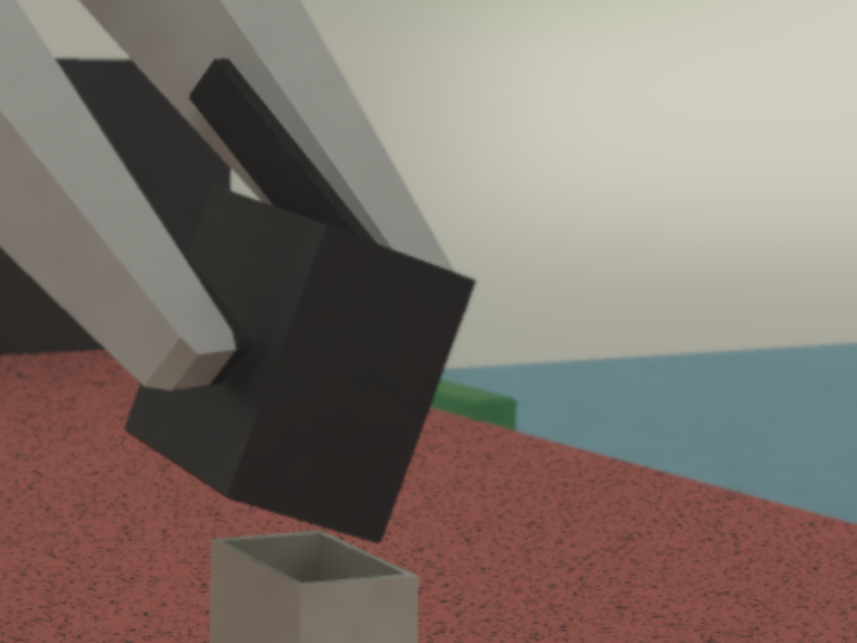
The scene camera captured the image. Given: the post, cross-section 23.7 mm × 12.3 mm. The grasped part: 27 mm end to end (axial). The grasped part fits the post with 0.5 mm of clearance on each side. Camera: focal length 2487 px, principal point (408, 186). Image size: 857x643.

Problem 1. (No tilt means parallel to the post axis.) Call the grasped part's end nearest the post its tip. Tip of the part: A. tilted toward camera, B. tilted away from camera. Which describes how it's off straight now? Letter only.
A
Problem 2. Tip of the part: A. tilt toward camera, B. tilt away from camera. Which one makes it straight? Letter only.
B
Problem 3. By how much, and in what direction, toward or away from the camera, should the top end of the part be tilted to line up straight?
4.2° toward the camera
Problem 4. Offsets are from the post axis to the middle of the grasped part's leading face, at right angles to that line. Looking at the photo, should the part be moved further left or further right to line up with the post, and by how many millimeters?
Further right, 6.4 mm
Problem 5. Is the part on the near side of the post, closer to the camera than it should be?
Yes
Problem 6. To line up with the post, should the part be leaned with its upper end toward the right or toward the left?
Its upper end should be leaned toward the left.
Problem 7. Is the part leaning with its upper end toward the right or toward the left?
Its upper end is leaning toward the right.
